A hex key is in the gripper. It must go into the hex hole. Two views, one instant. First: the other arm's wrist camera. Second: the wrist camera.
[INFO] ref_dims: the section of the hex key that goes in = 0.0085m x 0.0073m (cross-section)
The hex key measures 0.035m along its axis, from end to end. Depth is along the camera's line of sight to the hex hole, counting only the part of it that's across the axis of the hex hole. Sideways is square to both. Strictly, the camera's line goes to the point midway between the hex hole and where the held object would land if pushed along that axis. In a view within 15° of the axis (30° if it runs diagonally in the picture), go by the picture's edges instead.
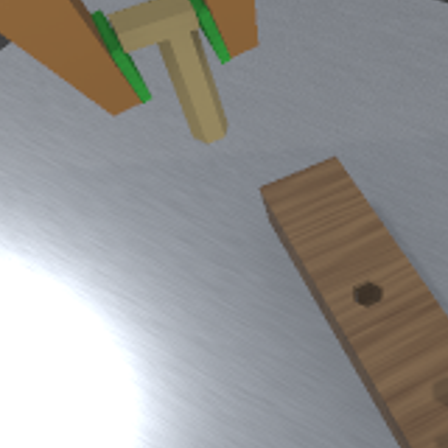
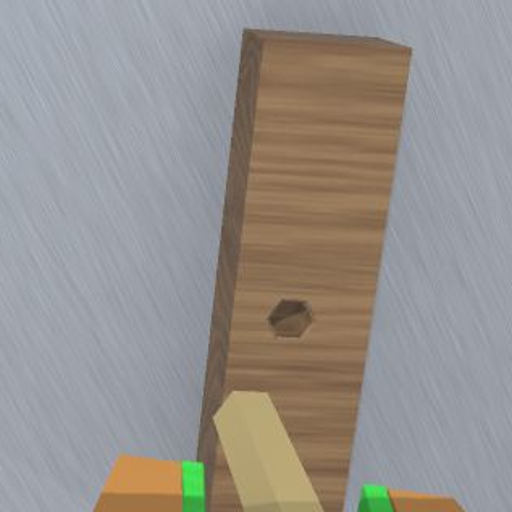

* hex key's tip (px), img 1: [211, 132]
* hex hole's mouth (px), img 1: [368, 293]
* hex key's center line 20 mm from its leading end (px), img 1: [185, 60]
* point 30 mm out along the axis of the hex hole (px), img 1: [358, 229]
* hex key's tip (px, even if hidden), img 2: [245, 416]
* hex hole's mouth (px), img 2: [291, 321]
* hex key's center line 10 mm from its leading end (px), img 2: [265, 465]
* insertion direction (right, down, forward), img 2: [-0.04, -0.21, 0.98]
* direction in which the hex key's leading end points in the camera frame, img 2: [-0.04, -0.21, 0.98]
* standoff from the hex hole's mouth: 64.2 mm
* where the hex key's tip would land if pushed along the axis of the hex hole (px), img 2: [172, 237]
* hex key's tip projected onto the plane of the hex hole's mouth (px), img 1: [267, 290]
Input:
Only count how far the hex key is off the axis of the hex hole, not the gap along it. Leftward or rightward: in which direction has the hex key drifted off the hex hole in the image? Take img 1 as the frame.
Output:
Leftward
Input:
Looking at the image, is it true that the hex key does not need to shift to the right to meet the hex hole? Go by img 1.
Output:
No
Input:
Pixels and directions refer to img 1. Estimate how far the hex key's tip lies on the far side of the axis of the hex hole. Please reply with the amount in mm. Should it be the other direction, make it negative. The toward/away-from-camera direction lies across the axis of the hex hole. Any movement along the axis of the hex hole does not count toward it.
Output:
10.0
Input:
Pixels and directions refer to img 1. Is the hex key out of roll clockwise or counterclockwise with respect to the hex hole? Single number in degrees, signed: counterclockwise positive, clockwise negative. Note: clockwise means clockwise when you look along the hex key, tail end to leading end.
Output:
0
